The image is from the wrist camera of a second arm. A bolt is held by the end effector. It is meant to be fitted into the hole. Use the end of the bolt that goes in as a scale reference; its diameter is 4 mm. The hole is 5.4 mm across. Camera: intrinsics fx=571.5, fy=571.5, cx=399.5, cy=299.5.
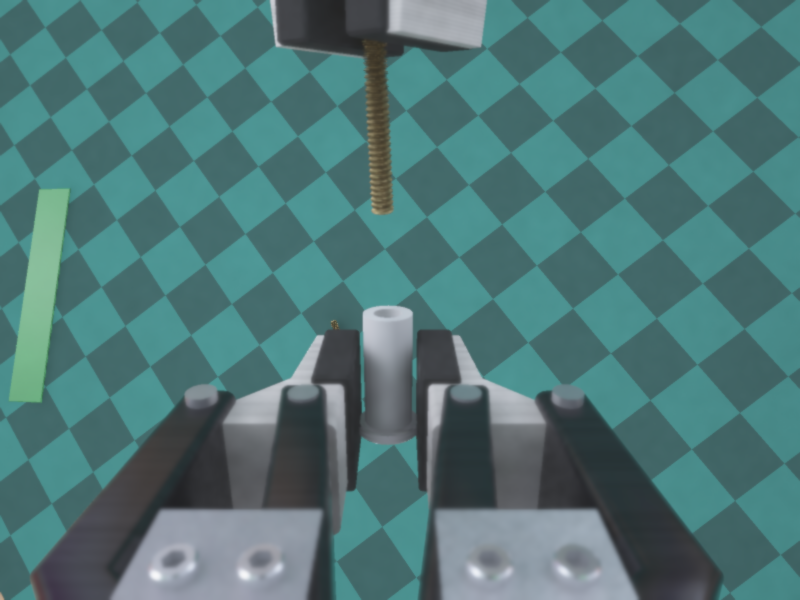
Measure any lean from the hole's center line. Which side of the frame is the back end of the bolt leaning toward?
Left
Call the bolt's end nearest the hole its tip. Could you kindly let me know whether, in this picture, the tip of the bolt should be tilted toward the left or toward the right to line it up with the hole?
The tip should be tilted toward the left.
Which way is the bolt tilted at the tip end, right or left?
Right
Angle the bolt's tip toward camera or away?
toward
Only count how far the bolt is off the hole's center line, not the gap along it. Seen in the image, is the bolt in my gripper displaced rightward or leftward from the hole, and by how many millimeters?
Leftward, 0.8 mm
